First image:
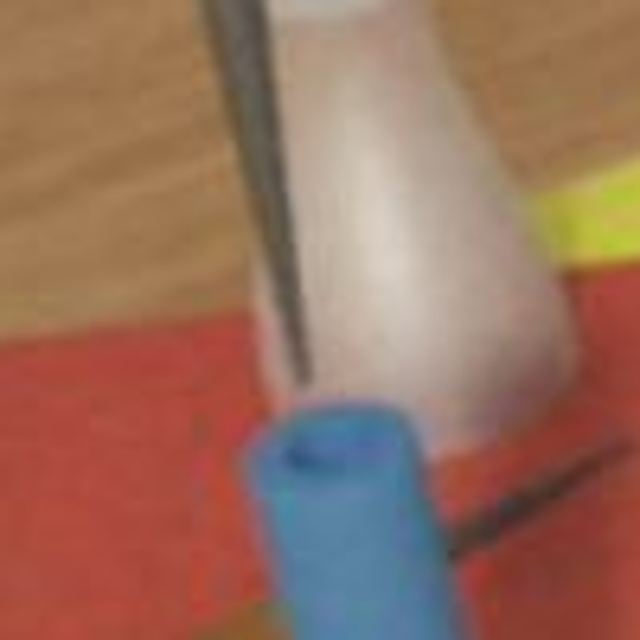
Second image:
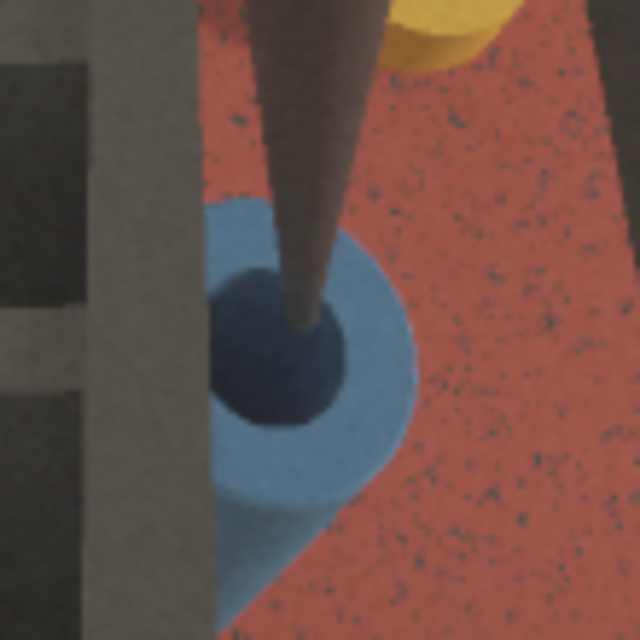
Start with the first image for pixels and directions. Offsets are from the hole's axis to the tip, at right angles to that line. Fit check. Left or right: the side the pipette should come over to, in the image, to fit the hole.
Right

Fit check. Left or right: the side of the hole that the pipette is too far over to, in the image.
Left

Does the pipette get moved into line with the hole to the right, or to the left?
right

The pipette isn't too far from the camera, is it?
Yes, it is.

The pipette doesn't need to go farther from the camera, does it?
No, it doesn't.

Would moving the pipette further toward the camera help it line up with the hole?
Yes

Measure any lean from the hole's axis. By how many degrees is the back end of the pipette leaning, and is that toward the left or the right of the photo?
3°, toward the right.

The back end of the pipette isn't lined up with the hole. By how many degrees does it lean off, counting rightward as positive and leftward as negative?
+3°

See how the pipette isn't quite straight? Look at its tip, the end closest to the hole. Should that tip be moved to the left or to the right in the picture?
Right

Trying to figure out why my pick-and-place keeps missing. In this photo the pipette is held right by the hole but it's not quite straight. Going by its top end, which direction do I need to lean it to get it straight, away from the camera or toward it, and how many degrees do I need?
Toward the camera, 18°
